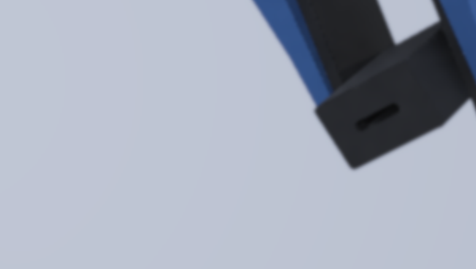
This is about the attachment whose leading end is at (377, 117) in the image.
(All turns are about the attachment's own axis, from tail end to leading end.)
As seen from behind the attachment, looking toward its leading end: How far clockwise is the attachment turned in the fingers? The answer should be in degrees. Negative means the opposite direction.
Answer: +12
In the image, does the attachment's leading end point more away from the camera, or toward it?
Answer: toward
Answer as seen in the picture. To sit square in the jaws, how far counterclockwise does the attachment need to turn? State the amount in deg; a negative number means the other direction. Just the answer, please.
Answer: -12
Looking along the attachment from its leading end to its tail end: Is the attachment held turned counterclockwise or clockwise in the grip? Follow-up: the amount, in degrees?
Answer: counterclockwise, 12°
